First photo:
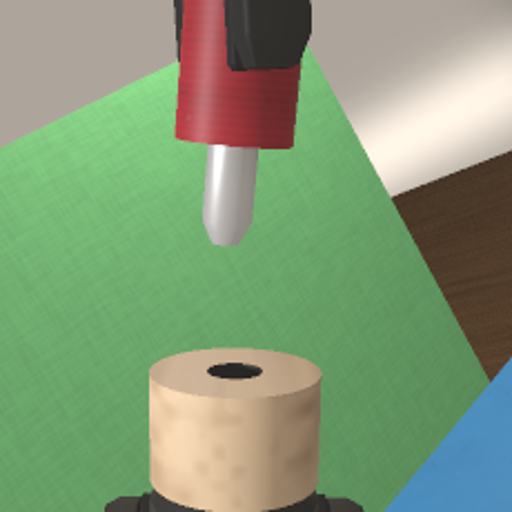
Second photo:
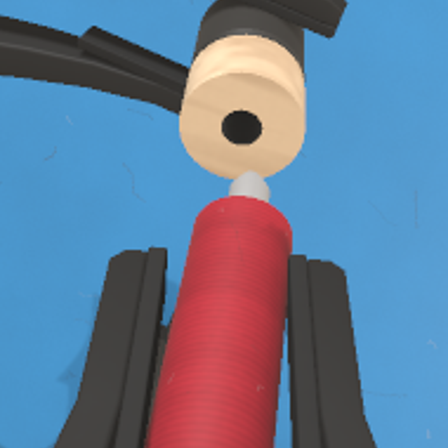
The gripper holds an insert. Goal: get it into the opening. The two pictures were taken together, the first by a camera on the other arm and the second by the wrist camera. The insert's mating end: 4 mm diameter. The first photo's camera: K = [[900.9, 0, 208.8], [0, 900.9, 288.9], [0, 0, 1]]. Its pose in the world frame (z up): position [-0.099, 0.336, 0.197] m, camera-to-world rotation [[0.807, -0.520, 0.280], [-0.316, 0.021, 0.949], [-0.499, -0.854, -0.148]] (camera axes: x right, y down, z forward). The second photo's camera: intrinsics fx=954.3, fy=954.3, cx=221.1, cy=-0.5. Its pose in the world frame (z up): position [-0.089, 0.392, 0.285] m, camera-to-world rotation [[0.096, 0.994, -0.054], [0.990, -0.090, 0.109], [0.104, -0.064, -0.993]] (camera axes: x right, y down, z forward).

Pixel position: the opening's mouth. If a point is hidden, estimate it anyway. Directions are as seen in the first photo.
[234, 370]

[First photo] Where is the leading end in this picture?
[225, 243]

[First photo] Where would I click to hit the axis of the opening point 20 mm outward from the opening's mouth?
[236, 120]

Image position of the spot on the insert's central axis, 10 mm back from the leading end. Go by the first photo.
[235, 117]

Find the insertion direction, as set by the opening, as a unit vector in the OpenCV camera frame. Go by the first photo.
[0.00, 0.98, 0.20]

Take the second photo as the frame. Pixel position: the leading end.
[251, 179]

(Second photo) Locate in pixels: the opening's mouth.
[241, 127]

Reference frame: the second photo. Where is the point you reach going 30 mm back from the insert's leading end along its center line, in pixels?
[210, 440]

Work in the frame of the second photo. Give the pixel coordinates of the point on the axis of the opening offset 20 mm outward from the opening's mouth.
[229, 244]

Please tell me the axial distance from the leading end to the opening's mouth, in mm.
10.2 mm

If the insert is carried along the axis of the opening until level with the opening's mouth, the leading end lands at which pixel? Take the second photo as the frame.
[255, 125]

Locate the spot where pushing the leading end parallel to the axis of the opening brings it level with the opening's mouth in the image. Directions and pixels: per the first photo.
[224, 366]

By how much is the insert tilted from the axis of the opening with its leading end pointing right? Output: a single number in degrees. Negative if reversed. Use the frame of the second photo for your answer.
3

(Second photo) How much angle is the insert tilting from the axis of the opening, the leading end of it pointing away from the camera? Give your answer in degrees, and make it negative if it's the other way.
-4

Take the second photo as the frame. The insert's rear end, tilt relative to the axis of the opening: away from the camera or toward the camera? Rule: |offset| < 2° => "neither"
away
